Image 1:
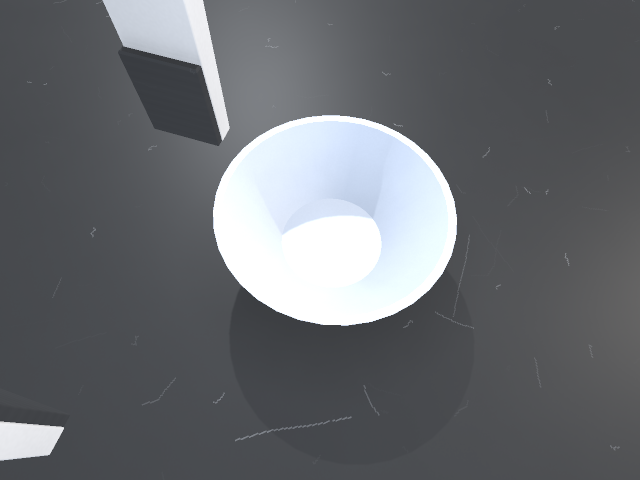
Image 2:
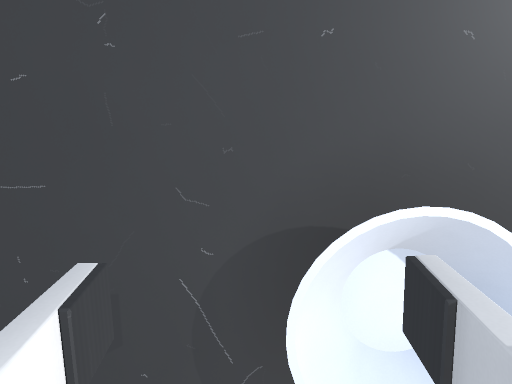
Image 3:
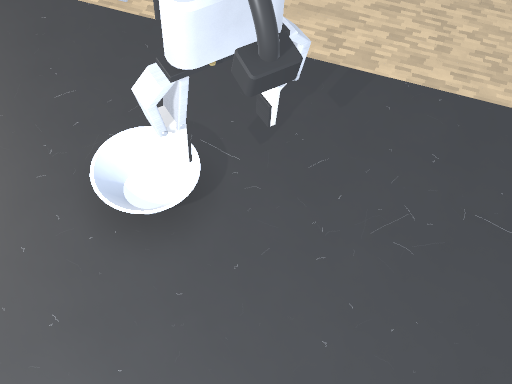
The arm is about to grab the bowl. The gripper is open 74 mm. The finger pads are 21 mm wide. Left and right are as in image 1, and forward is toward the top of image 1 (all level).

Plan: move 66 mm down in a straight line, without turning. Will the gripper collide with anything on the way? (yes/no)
yes
